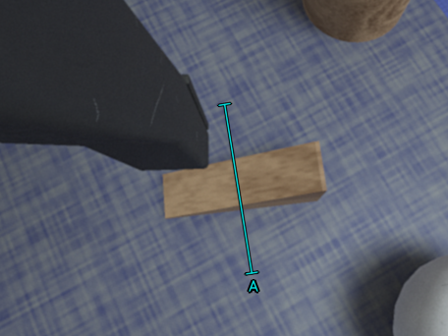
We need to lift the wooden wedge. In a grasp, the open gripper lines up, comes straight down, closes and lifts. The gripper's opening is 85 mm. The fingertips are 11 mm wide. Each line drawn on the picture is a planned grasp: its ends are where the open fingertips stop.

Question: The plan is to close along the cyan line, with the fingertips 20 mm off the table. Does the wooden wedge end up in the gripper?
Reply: No
